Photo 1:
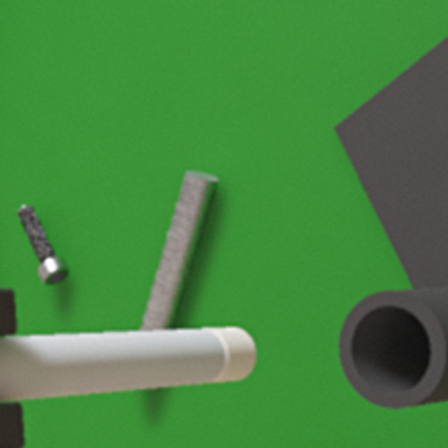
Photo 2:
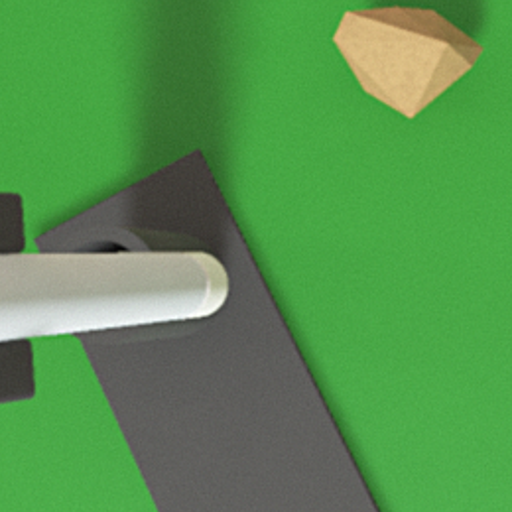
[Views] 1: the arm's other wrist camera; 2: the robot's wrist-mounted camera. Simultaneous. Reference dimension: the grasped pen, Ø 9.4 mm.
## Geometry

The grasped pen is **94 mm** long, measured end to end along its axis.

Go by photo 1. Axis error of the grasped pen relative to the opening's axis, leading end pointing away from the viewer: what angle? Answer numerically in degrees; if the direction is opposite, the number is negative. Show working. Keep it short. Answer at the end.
Leading end at (237,353)
50 mm back along its center line: (28,367)
If it were straight, that would be at (11,375)
The difference has a component of 16.6 px toward the viewer
At about 3.84 px/mm, that's 16.6 / 3.84 = 4.3 mm
Its rear end leans asin(4.3 / 50) = 5° that way, so its leading end points away from the viewer
Final answer: 5
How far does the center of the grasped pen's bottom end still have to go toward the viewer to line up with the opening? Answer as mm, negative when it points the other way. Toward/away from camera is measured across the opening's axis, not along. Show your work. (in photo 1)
Photo 1: leading end at (237,353), opening at (389,349)
Photo 2: leading end at (199,284), opening at (101,284)
Let g be the gap along the axis, d the offset away from photo 1's camera, and s the offset downward in photo 1
s ≈ -1.8 mm
In photo 1 it looks 25.0 mm out along the axis: 0.57 g + 0.82 d + 0.01 s = 25.0
In photo 2 it looks -14.6 mm out along the axis: 0.34 g - 0.93 d + 0.09 s = -14.6
Solving: g = 14.1 mm, d = 20.7 mm
Final answer: 20.7
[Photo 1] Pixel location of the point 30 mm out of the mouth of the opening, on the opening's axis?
(269,361)
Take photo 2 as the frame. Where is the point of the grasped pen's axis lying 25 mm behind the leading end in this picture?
(132,288)
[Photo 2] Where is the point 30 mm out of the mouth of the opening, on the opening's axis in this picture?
(30,284)
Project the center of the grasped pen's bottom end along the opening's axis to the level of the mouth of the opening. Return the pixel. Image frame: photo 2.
(224,284)
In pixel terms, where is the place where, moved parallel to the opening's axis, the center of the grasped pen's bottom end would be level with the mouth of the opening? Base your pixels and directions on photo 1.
(289,349)
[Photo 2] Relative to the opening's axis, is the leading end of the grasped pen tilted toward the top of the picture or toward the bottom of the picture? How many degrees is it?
1 degree up
